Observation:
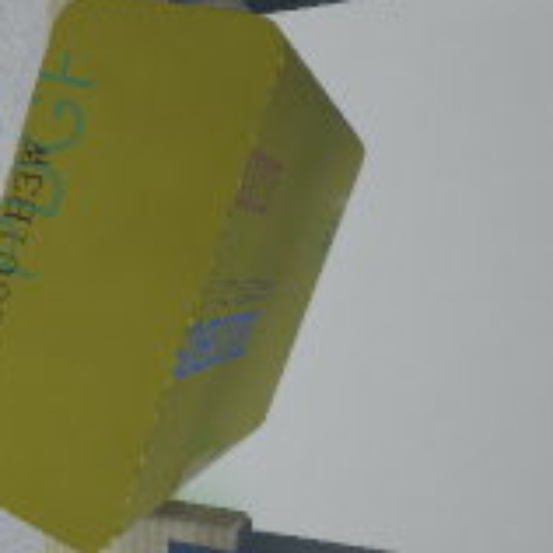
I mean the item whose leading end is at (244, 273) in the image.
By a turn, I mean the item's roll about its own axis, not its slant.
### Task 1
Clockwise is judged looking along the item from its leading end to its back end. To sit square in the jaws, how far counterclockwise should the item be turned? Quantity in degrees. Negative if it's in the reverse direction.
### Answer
-18
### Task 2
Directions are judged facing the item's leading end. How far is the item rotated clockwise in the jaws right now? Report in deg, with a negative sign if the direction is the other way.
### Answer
-18
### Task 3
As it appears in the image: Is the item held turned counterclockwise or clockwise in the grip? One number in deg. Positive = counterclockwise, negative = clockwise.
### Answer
-18
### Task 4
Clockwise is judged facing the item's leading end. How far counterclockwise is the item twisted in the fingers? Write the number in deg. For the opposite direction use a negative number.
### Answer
+18
